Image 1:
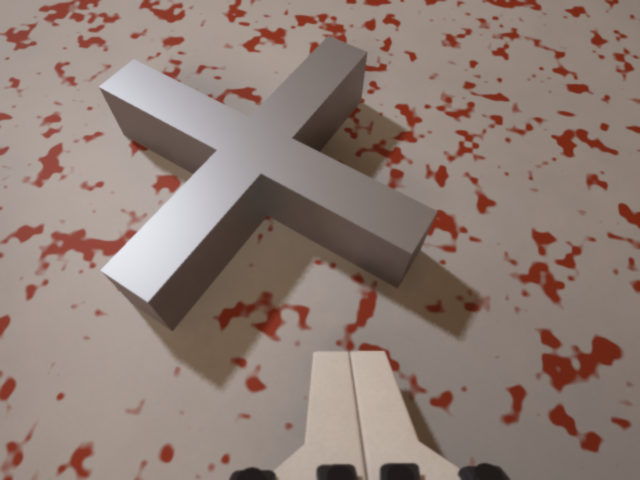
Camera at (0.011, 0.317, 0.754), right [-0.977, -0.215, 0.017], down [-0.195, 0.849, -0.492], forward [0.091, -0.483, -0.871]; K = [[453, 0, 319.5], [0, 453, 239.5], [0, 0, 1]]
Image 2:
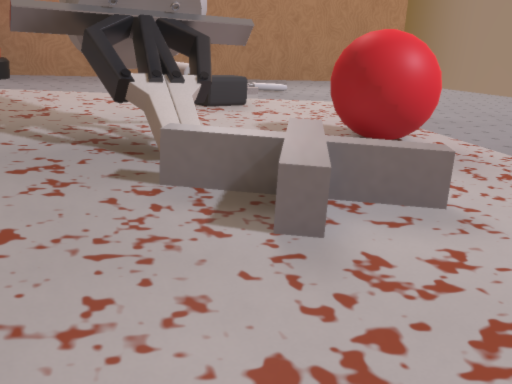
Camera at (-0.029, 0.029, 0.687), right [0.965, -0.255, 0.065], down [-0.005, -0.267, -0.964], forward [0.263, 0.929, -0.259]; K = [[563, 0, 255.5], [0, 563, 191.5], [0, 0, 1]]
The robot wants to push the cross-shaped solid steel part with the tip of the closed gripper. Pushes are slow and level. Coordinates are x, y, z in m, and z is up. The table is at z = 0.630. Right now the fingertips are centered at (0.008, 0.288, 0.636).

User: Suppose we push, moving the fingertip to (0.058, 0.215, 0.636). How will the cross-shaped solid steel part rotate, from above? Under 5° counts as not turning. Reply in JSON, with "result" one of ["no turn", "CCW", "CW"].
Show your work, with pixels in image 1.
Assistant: The push goes from (349, 370) to (244, 130).
In image 1, it goes mostly up.
The center of mass is at (258, 167). Projected to the push's height, it's at (260, 178).
The push's line passes through the center of mass.
Pushing up, through the center of mass, slides it with almost no turn.
Answer: {"result": "no turn"}

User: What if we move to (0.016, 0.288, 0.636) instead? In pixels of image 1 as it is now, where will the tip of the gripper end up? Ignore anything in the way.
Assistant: (315, 363)

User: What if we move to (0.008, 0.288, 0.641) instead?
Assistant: (350, 365)
